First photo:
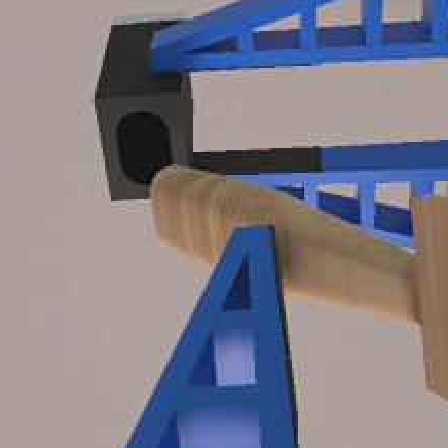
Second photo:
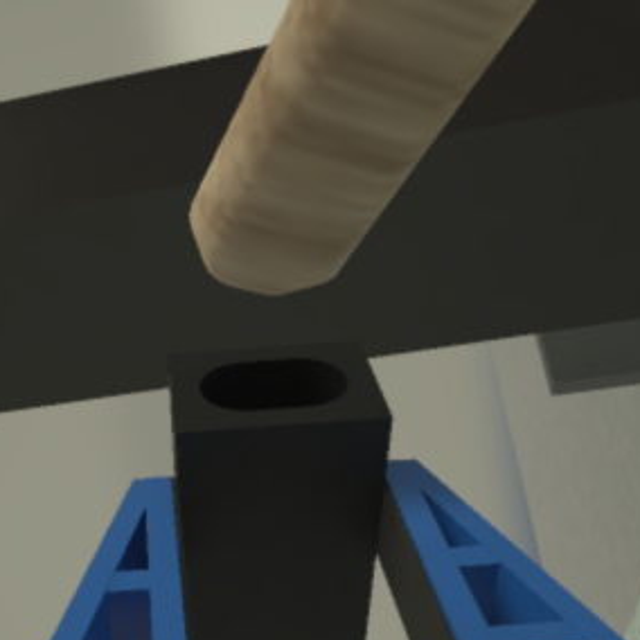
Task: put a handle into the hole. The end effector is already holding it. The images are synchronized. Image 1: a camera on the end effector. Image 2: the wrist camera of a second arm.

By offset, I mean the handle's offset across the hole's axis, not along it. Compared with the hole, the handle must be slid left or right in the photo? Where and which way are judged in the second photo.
Right
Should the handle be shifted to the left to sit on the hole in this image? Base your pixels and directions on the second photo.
No
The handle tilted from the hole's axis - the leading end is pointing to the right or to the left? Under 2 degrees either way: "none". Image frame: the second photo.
left
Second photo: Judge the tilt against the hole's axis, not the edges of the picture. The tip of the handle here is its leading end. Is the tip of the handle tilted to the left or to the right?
The tip is tilted to the left.
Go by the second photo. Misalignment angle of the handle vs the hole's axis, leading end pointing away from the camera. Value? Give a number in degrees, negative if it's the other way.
23
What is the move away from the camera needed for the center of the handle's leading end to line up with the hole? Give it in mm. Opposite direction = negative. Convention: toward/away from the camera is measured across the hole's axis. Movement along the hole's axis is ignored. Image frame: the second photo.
5
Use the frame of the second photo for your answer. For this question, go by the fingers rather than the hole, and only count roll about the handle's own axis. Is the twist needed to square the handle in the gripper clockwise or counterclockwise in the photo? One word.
clockwise
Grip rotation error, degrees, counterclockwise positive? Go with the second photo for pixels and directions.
+5°
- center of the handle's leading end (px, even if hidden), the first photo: [168, 204]
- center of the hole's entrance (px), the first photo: [144, 149]
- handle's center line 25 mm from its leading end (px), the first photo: [229, 225]
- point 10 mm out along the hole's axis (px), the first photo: [141, 177]
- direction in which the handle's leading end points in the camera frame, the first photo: [-0.38, -0.20, 0.90]
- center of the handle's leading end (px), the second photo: [248, 268]
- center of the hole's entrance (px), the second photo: [273, 383]
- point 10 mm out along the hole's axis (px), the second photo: [275, 289]
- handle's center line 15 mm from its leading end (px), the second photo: [329, 132]
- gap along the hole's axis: 14 mm
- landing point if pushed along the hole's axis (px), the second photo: [247, 409]
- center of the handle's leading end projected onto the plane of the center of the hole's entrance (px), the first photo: [171, 162]
